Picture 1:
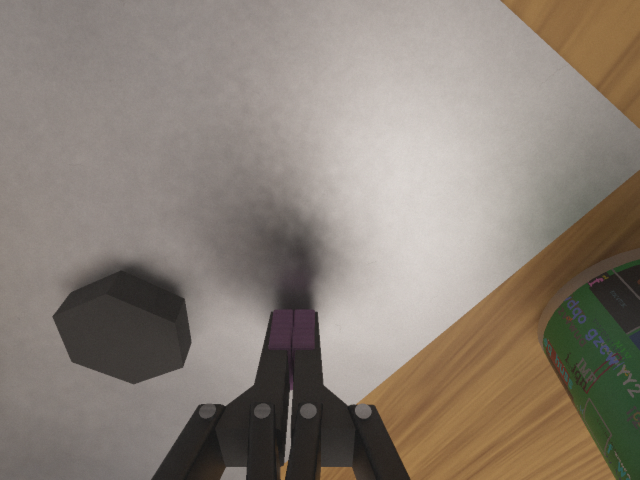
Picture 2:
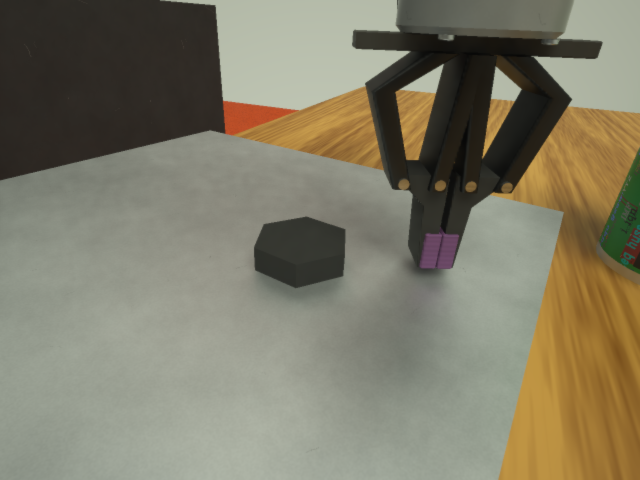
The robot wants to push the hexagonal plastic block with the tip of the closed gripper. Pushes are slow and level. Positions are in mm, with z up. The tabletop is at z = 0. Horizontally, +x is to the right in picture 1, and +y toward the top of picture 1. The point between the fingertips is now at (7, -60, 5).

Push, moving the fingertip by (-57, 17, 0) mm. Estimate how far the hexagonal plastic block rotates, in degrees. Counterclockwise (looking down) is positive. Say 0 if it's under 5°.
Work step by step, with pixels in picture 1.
The push goes from (295, 331) to (131, 297).
In picture 1, it goes mostly left.
The center of mass is at (127, 330).
The push's line passes above the center of mass.
Pushing left, above the center of mass, turns it counterclockwise.
Answer: 25
